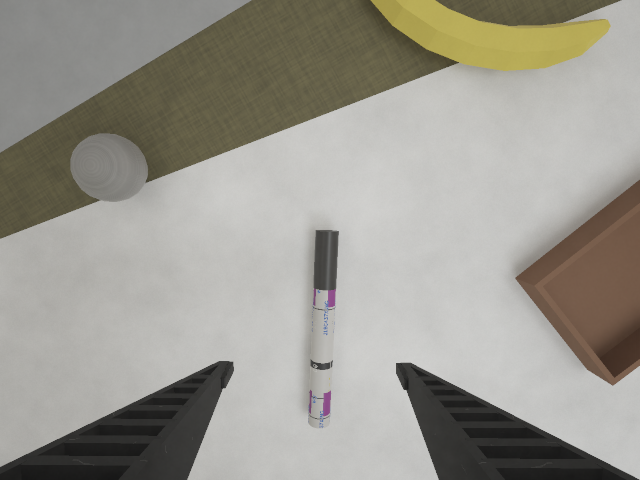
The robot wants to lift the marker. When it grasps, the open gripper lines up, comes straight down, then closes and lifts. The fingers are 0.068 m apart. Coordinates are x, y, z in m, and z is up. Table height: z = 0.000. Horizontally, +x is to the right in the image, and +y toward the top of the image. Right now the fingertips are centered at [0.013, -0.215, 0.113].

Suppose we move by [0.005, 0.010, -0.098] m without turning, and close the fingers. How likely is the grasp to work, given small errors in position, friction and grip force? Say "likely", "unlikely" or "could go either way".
unlikely

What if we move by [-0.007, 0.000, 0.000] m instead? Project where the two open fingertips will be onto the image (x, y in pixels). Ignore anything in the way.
[217, 366] and [379, 367]

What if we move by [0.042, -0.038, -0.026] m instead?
[332, 416] and [467, 417]
